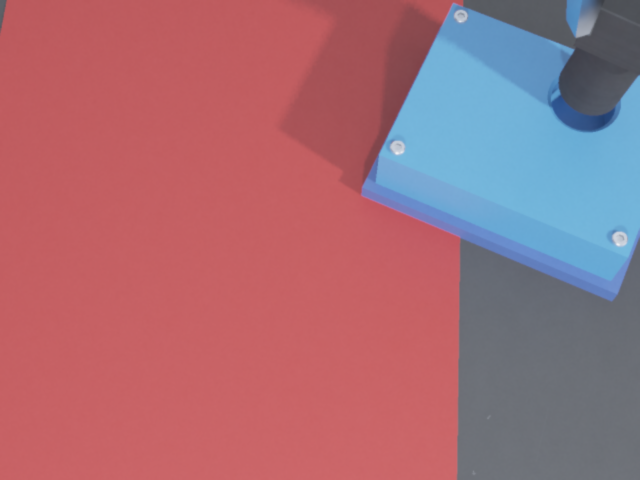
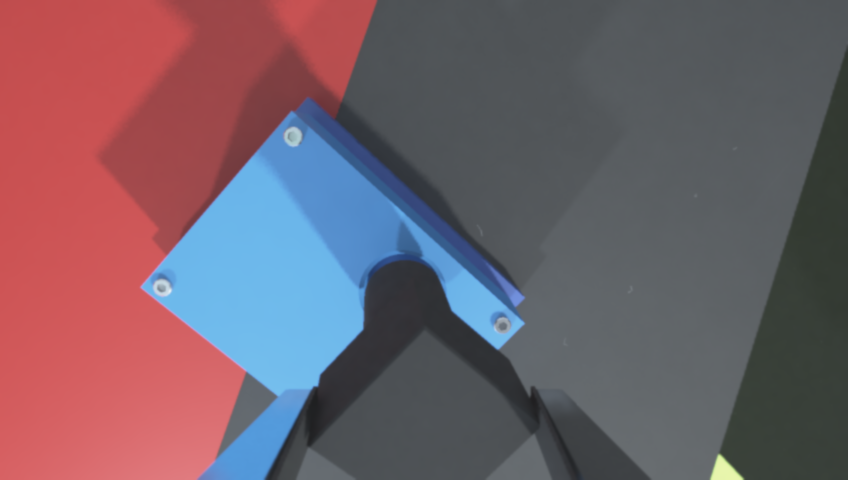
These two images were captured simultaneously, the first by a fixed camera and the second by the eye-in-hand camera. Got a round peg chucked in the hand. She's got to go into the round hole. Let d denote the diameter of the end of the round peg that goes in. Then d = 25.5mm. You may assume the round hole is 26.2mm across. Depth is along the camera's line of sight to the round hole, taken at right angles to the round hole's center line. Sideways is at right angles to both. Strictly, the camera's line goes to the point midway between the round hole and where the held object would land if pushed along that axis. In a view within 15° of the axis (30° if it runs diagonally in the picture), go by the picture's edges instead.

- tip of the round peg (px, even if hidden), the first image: (588, 88)
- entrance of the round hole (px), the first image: (584, 99)
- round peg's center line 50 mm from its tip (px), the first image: (633, 23)
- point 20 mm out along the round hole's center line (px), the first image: (596, 74)
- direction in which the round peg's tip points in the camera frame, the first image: [-0.10, 0.34, 0.93]
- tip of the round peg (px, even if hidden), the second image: (403, 295)
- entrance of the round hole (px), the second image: (402, 292)
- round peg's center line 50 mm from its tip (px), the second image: (417, 376)
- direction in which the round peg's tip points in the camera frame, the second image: [-0.10, -0.26, 0.96]
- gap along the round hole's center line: 6.5 mm
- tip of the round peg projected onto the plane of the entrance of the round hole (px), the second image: (404, 289)
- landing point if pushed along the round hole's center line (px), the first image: (584, 96)

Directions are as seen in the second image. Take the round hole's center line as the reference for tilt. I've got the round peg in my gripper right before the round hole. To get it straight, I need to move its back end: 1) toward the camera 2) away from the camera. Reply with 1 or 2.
1

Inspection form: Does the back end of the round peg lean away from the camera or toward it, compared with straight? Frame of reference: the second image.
The back end leans 3° away from the camera.

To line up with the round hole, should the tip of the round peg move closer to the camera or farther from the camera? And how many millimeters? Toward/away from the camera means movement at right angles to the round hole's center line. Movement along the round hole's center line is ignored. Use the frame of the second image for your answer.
farther, 1.3 mm

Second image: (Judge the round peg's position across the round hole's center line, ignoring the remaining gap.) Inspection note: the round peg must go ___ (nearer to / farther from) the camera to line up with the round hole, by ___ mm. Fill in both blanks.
Farther from, 1.3 mm

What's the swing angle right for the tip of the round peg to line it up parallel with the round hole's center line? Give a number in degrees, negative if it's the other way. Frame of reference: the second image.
5
